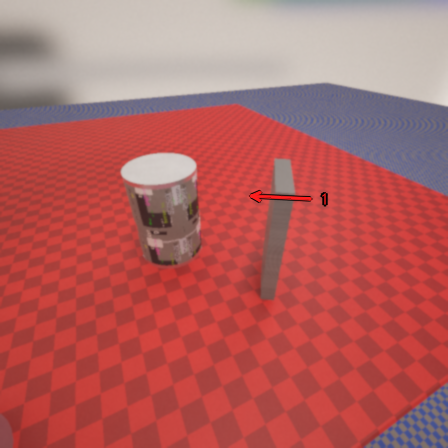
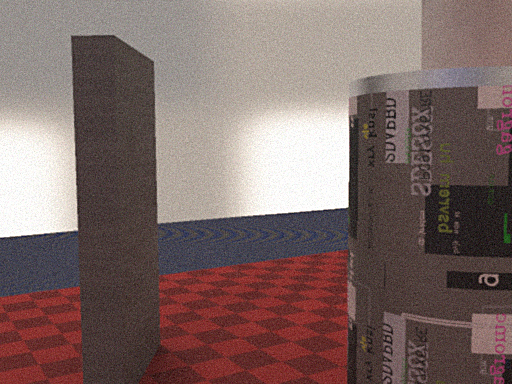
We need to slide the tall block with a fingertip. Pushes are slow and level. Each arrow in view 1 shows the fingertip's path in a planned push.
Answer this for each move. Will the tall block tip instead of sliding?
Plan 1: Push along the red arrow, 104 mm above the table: Yes
